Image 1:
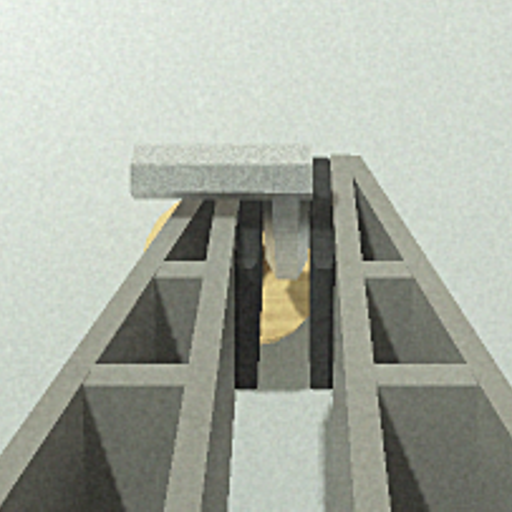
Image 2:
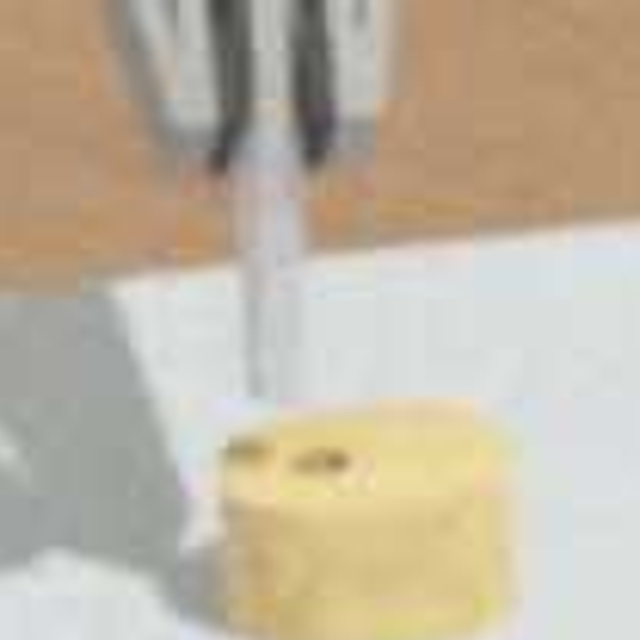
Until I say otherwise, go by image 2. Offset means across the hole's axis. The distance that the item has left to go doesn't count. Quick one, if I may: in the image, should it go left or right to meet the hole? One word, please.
right
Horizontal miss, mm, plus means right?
-2.8 mm
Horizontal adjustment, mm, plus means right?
2.8 mm
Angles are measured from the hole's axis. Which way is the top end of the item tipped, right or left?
It's tipped right.
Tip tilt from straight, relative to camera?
5° away from the camera.
